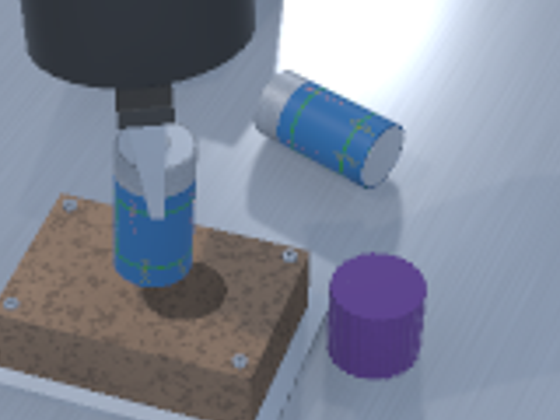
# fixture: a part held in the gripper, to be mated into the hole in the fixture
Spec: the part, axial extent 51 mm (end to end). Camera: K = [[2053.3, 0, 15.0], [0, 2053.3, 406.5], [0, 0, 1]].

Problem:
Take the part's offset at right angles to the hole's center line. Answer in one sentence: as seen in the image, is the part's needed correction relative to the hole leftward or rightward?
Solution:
Its needed correction is rightward.
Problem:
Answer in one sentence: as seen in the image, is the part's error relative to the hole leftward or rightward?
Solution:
Its error is leftward.
